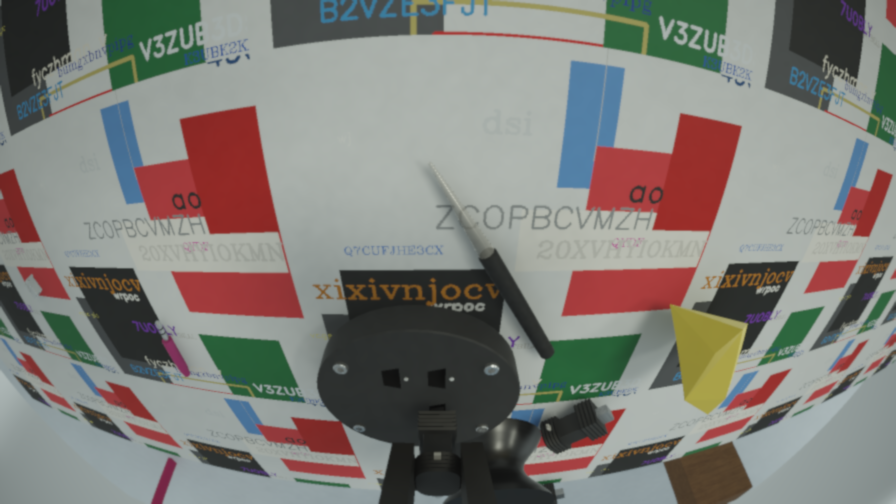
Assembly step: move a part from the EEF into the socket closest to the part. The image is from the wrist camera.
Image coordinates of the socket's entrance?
[437, 411]
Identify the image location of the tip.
[437, 414]
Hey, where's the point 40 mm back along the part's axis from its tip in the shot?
[437, 480]
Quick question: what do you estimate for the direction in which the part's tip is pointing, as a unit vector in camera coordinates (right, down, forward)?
[-0.03, -0.42, 0.91]
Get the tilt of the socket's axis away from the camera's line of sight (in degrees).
57.6°
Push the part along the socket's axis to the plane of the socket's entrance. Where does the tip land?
[437, 411]
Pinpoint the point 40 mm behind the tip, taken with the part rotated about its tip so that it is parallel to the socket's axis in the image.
[438, 486]
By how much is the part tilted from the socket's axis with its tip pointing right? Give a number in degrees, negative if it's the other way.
0.0
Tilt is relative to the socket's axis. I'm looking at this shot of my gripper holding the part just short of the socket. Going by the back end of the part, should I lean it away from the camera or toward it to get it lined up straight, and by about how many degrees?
Away from the camera, 8.2°
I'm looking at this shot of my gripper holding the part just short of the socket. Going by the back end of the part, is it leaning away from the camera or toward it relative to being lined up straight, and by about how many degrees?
Toward the camera, 8.2°
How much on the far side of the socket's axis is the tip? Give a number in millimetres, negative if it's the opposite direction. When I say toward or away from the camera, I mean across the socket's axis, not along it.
0
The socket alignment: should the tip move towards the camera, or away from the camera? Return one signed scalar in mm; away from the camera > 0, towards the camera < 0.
0
